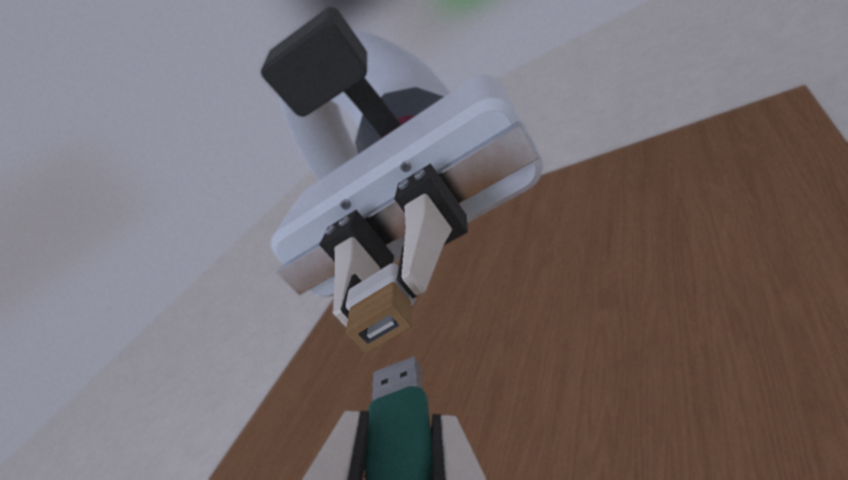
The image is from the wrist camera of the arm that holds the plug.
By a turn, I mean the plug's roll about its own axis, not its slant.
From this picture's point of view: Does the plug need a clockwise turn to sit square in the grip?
Yes

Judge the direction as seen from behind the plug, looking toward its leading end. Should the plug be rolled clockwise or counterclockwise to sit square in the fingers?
Clockwise

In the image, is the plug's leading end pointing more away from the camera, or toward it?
Away

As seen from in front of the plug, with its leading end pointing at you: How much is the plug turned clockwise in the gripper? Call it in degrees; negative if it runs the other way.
26.5
